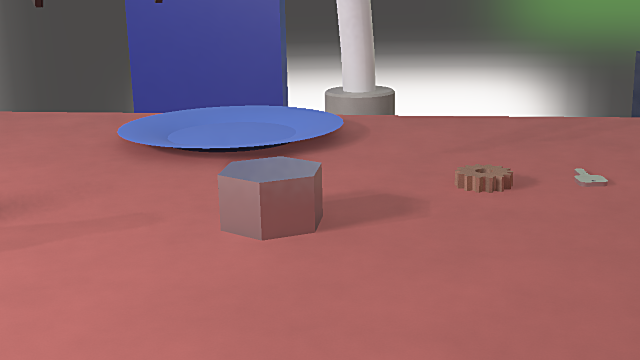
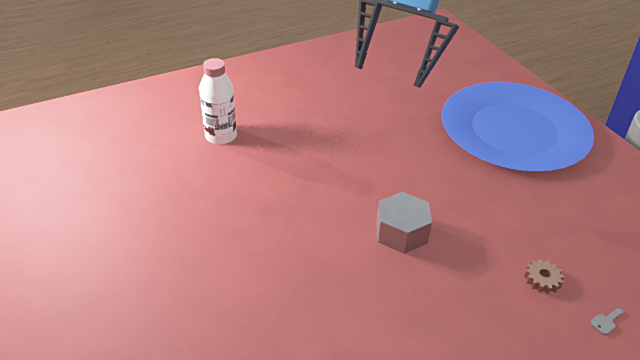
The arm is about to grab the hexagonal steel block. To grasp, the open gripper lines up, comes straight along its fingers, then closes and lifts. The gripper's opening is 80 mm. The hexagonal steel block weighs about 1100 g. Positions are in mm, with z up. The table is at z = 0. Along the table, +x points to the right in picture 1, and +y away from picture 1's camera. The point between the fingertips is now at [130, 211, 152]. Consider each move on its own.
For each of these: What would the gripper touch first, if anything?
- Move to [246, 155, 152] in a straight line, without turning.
Nothing
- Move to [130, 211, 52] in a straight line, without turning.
Nothing
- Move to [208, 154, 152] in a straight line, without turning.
Nothing
